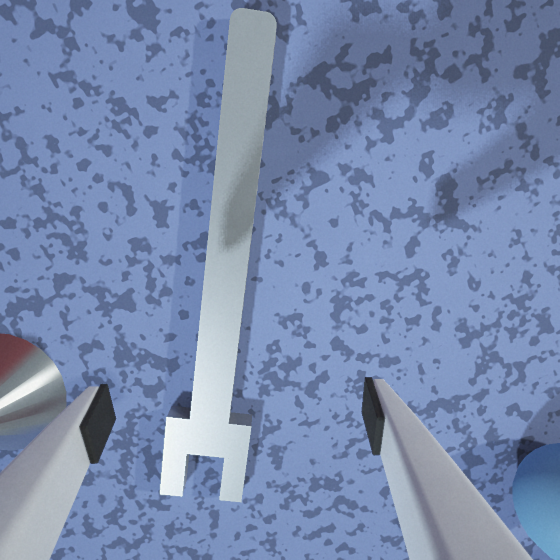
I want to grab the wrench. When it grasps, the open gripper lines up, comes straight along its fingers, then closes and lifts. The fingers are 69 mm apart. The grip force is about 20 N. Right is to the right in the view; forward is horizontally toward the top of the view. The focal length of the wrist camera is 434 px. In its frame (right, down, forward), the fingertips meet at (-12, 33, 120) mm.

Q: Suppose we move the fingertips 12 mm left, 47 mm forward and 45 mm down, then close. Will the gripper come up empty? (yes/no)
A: yes

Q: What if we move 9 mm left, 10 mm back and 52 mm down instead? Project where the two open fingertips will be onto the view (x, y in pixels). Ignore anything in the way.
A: (138, 359) and (312, 354)

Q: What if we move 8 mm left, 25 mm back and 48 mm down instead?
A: (140, 399) and (314, 394)
